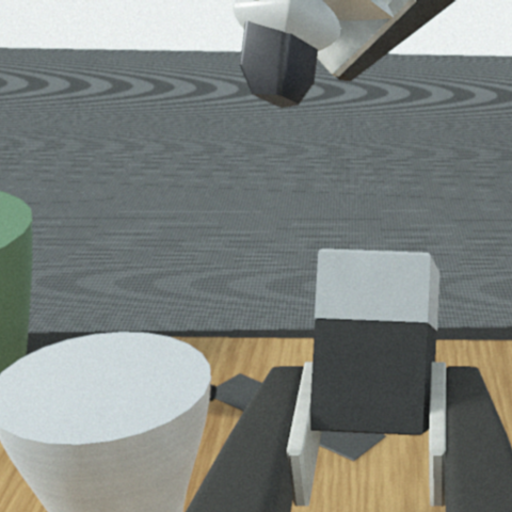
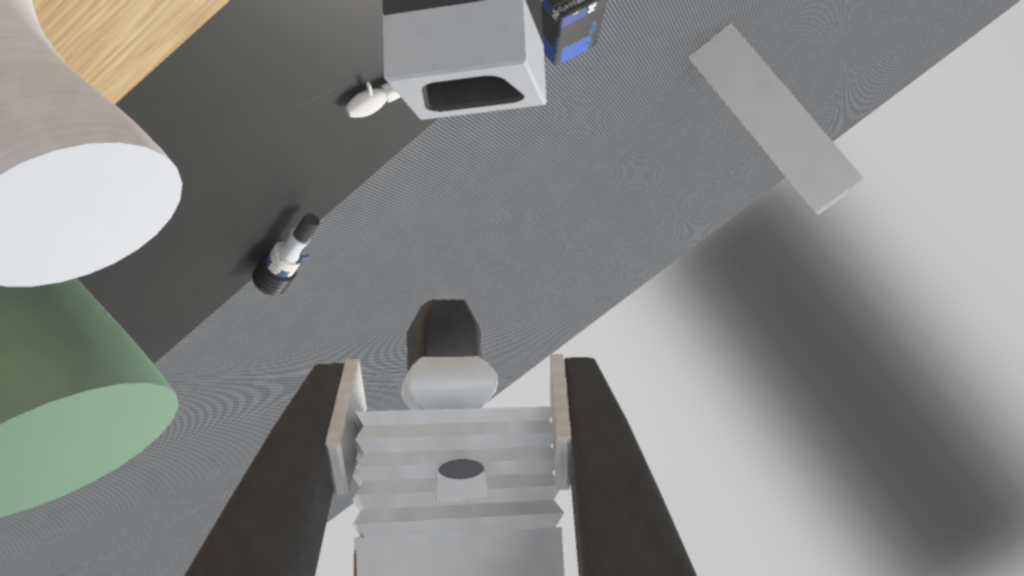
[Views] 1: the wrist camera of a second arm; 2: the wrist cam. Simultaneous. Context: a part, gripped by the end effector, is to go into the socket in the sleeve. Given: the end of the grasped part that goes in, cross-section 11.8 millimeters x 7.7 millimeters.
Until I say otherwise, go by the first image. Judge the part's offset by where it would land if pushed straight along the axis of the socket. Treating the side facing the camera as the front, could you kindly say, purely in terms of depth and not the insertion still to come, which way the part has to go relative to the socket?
Toward the front
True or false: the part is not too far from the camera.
False
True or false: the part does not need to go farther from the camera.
True
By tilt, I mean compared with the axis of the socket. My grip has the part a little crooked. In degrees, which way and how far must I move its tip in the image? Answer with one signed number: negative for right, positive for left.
-4°
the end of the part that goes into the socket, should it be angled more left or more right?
right
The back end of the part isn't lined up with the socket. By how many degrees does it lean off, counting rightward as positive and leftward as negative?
+4°
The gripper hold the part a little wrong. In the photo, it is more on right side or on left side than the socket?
Left side
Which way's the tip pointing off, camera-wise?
Away from the camera.
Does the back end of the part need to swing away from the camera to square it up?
Yes
